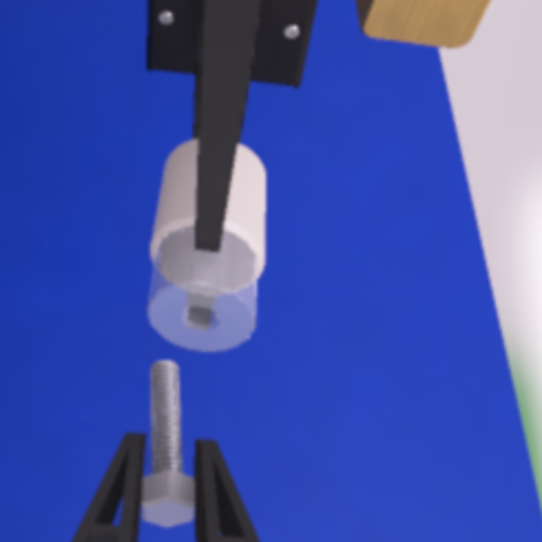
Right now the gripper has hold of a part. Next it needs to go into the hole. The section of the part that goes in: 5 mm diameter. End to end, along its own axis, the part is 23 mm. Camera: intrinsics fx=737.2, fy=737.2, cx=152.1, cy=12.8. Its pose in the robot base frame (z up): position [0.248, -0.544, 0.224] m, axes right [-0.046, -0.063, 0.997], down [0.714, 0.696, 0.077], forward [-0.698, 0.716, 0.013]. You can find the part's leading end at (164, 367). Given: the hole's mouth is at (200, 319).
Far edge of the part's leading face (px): (163, 376)
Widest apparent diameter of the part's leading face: 28 px
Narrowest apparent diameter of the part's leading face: 16 px
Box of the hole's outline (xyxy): [185, 309, 215, 328]
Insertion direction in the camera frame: [0.14, -0.52, 0.84]
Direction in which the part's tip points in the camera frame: [-0.01, -0.53, 0.85]
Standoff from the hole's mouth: 17.1 mm
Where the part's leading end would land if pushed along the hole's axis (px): (175, 285)
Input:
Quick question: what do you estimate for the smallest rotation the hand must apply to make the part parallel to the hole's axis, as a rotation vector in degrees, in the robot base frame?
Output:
[2, 8, 1]
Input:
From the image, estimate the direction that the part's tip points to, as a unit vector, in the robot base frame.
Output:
[-0.97, 0.24, -0.04]
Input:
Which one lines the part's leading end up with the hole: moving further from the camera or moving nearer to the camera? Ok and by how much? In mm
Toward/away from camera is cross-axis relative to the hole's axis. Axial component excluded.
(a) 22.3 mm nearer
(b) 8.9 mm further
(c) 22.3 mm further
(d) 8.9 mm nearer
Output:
b
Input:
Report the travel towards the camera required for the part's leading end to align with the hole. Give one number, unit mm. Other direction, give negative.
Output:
-8.9
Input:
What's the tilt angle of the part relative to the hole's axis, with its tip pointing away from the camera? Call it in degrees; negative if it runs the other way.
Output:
1
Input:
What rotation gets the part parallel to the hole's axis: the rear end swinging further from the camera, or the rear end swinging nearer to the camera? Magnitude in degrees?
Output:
1 degree further
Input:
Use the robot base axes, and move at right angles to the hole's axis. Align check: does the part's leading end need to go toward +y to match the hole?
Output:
Yes
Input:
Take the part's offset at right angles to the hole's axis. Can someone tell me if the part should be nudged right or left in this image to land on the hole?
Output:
It should be nudged right.
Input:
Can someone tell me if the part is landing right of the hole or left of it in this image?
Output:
It's landing left of it.
